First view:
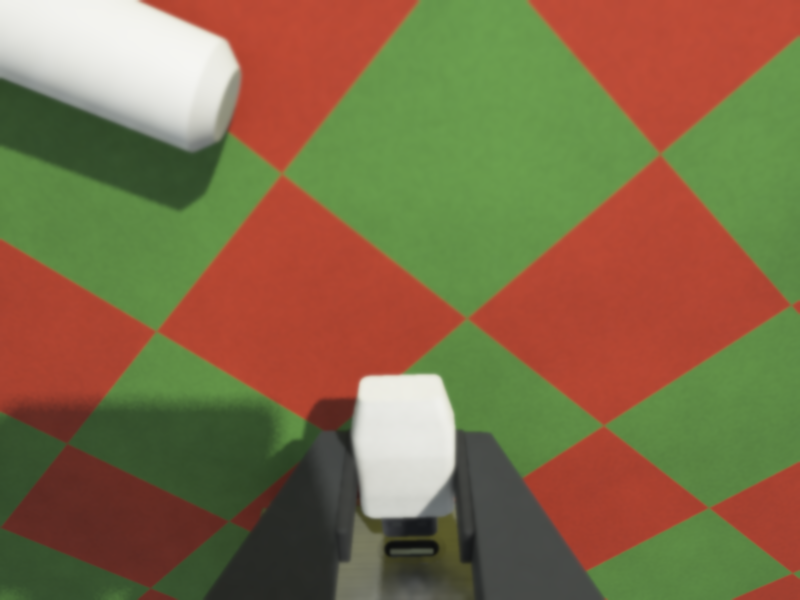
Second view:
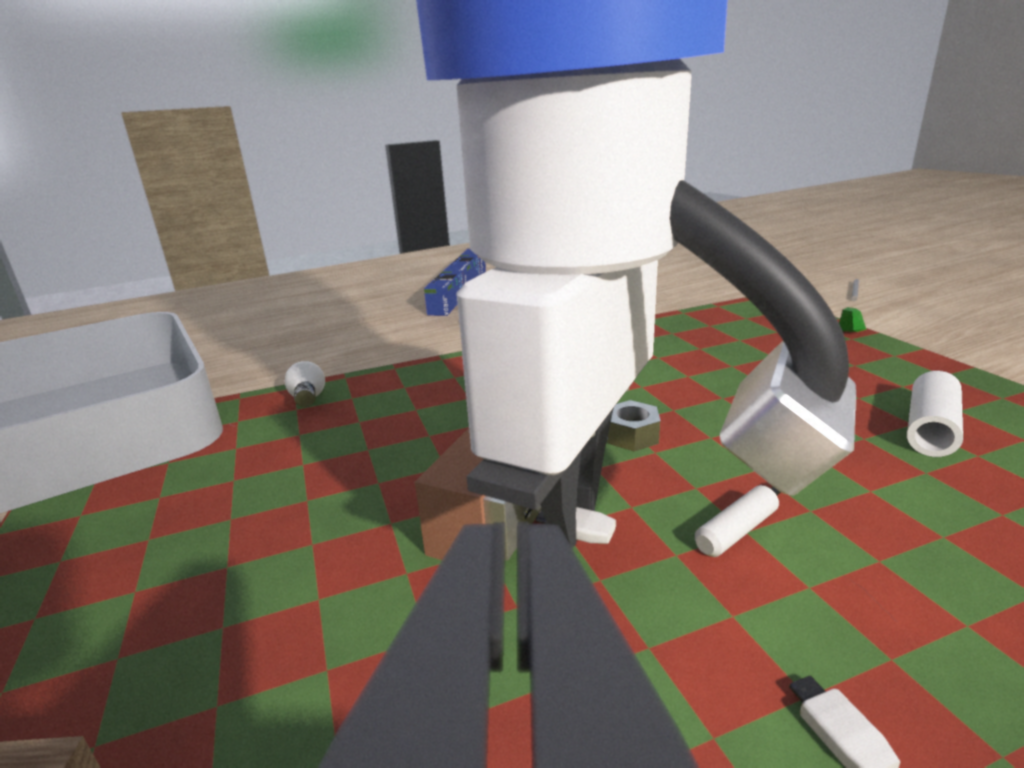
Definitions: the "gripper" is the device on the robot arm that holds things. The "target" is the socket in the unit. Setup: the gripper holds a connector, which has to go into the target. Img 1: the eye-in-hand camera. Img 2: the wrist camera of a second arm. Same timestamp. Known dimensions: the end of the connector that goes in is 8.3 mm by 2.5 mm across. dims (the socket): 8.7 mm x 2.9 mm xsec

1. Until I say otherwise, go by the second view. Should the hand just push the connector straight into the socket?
Yes. It's lined up and straight, so slide it straight in.
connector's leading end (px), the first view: [410, 530]
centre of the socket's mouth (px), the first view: [411, 548]
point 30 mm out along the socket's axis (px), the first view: [401, 408]
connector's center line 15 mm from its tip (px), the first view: [405, 463]
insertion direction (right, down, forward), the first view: [0.05, 0.83, 0.55]
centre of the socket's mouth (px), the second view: [528, 511]
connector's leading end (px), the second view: [539, 514]
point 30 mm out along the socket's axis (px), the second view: [602, 529]
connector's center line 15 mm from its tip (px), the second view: [576, 522]
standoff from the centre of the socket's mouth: 0.47 cm
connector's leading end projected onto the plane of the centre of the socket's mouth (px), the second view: [528, 511]
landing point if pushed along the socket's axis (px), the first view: [411, 548]
